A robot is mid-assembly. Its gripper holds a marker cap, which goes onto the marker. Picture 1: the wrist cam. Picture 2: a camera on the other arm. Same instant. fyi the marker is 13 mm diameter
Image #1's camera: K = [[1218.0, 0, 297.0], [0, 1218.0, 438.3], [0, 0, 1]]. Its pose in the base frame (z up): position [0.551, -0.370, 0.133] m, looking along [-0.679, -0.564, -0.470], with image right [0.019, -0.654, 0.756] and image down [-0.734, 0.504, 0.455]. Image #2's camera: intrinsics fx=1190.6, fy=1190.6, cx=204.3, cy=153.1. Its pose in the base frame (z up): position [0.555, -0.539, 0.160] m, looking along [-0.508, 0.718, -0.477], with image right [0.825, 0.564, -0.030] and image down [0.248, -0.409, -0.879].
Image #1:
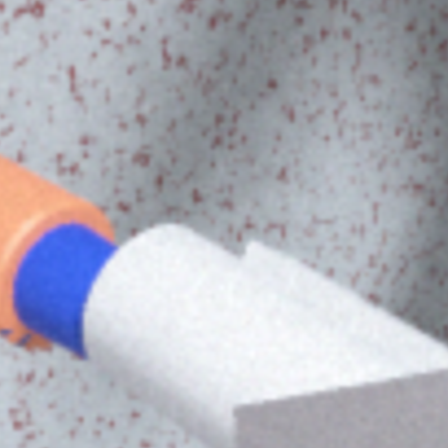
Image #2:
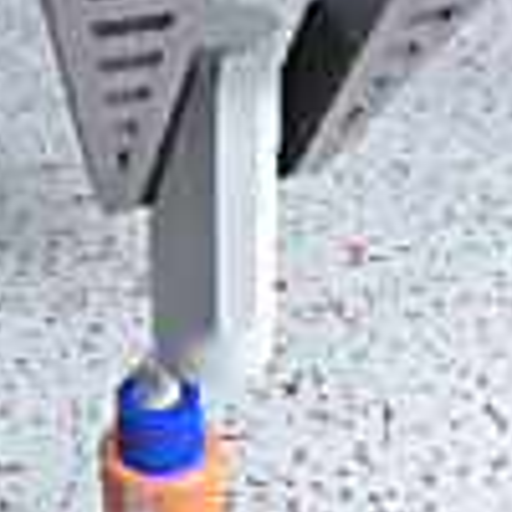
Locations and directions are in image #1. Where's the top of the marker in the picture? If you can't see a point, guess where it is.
(157, 336)

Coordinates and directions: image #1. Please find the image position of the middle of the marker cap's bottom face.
(147, 301)

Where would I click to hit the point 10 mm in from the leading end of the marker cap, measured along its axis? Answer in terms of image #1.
(217, 347)

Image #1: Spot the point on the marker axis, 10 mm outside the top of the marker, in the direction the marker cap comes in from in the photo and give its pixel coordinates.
(227, 378)

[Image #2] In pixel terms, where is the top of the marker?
(154, 358)

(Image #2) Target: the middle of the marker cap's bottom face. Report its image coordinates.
(211, 350)

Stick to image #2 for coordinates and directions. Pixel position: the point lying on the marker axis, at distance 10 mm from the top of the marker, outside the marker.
(150, 298)

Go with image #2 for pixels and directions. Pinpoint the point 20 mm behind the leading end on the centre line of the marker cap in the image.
(211, 220)

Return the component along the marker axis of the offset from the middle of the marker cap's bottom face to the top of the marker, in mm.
2.3

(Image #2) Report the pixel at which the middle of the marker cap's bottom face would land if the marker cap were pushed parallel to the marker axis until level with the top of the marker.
(211, 364)

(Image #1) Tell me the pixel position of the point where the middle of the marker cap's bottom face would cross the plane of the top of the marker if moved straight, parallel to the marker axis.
(130, 291)

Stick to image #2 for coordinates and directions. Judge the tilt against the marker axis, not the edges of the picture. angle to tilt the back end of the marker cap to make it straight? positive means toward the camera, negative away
+3°

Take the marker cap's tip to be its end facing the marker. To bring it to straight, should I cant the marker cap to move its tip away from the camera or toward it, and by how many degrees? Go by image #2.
Tip away from the camera, 3°

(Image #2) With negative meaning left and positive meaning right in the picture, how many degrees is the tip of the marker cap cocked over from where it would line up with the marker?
-2°

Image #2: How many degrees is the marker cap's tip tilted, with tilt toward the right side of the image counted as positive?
-2°

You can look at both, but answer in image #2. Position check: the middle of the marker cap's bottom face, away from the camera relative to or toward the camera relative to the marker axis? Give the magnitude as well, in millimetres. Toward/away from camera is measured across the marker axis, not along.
2.0 mm toward

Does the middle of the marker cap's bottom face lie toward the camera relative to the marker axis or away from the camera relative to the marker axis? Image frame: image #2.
Toward
